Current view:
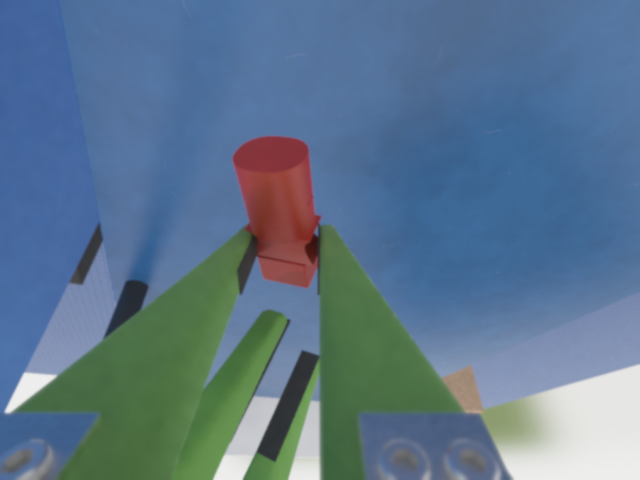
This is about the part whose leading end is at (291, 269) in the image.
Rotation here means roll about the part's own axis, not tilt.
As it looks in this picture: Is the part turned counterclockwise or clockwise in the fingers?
Clockwise

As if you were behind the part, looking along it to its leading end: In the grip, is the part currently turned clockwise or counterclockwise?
Clockwise
